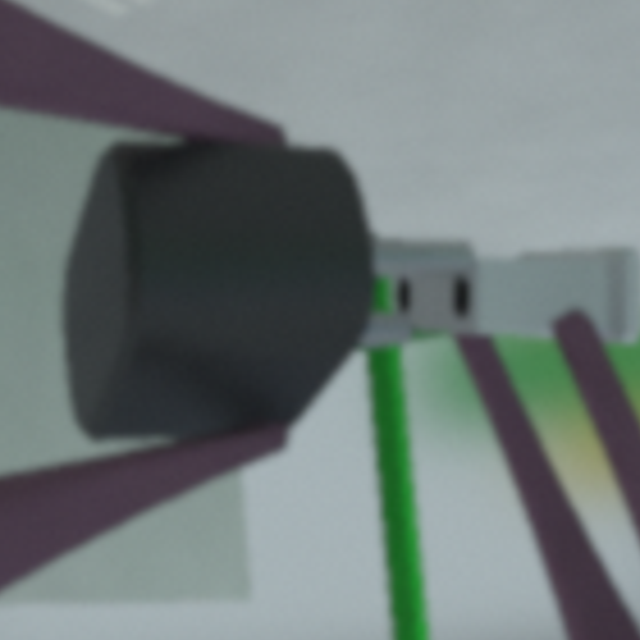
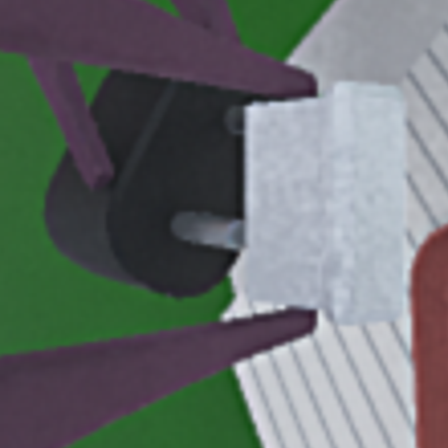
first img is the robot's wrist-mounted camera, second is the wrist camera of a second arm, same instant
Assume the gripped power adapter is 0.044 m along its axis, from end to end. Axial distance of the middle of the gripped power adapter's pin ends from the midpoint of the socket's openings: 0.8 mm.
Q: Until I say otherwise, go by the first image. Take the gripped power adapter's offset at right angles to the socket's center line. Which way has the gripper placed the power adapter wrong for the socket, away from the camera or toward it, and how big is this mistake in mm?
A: Toward the camera, 3.8 mm.

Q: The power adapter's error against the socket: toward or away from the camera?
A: Toward

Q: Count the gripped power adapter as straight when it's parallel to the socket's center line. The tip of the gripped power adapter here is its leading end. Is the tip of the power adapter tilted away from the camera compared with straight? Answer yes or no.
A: yes

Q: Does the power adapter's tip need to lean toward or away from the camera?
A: It needs to lean toward the camera.

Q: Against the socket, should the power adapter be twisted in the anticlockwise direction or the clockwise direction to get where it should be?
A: clockwise

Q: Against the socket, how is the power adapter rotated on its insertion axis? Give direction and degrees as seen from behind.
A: Anticlockwise 28°

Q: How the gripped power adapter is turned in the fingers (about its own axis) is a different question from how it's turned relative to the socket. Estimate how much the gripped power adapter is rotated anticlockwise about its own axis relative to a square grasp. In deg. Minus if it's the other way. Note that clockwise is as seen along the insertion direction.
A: 28
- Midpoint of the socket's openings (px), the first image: [431, 295]
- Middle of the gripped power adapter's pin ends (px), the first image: [436, 295]
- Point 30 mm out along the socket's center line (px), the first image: [202, 298]
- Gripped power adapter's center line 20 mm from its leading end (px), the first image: [287, 296]
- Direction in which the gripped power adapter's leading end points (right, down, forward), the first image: [0.91, -0.02, 0.40]
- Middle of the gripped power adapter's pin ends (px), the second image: [269, 177]
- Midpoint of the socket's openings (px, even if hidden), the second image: [271, 203]
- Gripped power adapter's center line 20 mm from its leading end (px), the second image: [198, 170]
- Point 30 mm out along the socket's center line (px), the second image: [169, 203]
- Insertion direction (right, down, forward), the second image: [0.67, 0.00, -0.74]
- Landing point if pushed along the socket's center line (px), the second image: [272, 177]
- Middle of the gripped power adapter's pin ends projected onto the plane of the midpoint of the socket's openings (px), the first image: [442, 294]
